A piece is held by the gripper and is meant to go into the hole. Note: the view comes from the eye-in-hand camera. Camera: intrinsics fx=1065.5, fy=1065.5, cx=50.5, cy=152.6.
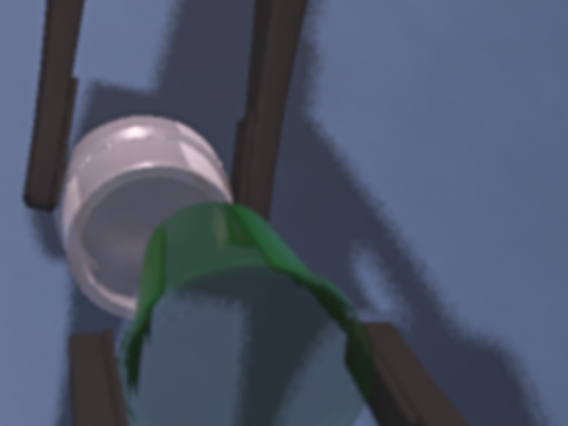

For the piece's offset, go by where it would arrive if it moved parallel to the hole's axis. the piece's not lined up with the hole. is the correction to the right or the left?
to the left

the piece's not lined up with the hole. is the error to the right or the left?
to the right

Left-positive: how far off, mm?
-9 mm

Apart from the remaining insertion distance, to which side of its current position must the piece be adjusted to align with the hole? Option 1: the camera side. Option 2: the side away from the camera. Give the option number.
2

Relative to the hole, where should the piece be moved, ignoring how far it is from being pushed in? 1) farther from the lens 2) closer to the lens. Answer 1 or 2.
1

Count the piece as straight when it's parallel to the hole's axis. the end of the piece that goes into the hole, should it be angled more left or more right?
left
